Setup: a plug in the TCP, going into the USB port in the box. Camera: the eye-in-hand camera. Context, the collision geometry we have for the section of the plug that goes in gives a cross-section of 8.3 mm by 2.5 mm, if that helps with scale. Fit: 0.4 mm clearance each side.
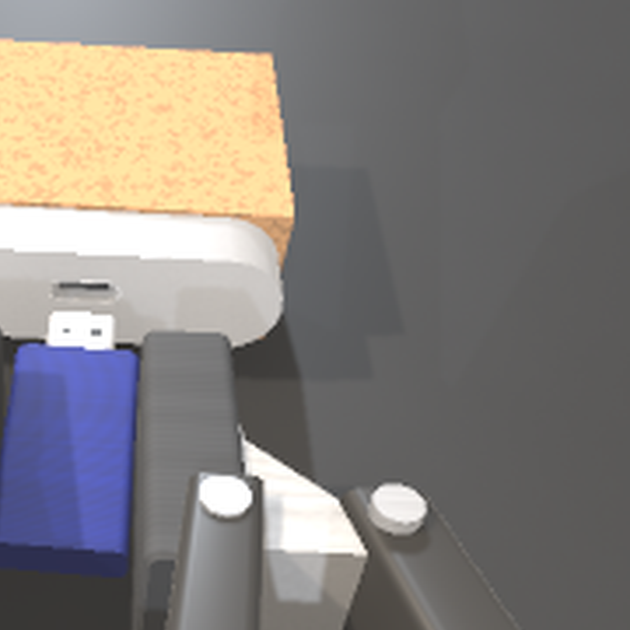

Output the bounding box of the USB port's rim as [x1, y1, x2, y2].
[50, 281, 117, 301]

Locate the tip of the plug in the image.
(83, 319)

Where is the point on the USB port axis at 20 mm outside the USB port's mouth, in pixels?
(76, 406)

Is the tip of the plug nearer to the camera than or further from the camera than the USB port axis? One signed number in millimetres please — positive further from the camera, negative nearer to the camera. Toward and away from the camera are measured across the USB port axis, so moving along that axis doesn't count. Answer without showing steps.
-2.8

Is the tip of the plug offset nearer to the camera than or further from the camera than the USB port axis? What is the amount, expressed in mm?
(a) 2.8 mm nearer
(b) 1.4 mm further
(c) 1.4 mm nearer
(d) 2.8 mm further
a

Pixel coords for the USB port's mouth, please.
(84, 291)

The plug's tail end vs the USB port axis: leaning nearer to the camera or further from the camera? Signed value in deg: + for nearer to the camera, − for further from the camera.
-1

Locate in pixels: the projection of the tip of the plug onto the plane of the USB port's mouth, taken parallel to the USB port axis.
(86, 275)

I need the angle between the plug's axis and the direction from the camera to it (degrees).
46°

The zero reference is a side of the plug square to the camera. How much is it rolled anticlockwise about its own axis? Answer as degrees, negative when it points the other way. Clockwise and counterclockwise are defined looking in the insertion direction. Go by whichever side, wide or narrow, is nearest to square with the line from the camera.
+3
